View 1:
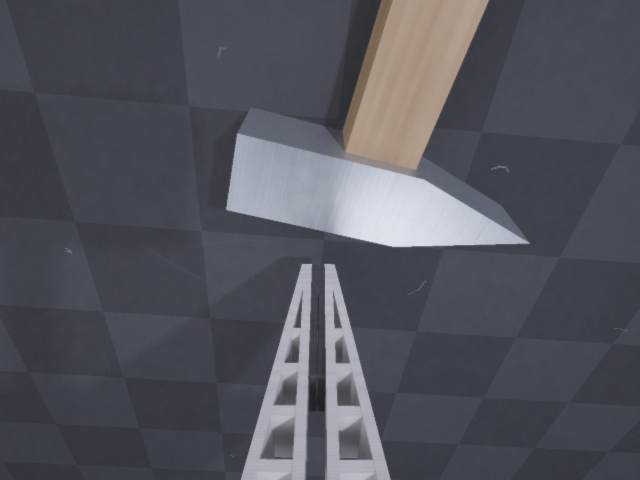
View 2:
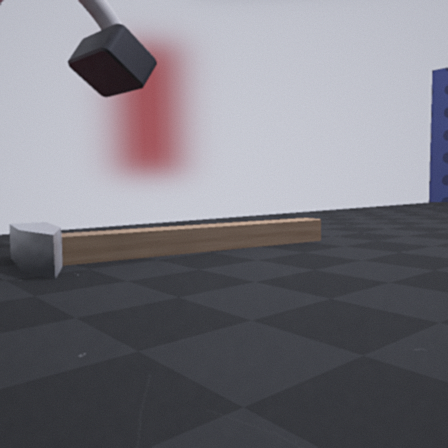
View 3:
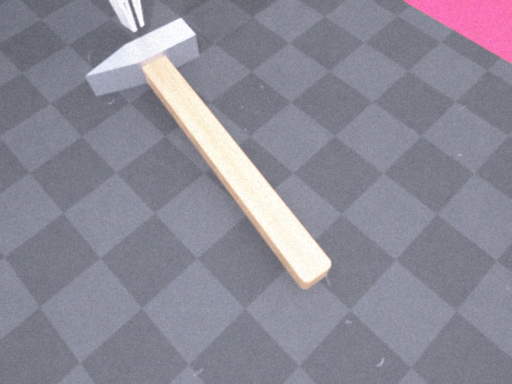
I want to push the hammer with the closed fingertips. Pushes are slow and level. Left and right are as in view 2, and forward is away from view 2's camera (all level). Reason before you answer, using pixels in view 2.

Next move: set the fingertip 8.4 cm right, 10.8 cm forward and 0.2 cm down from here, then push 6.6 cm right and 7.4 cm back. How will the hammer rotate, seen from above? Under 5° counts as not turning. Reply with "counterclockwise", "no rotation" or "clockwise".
Center of mass: (63, 244)
Path: (152, 225) to (240, 235)
Looking along the push, its line passes 8.7 cm left of the center of mass.
Pushing on the left turns it clockwise.
Answer: clockwise
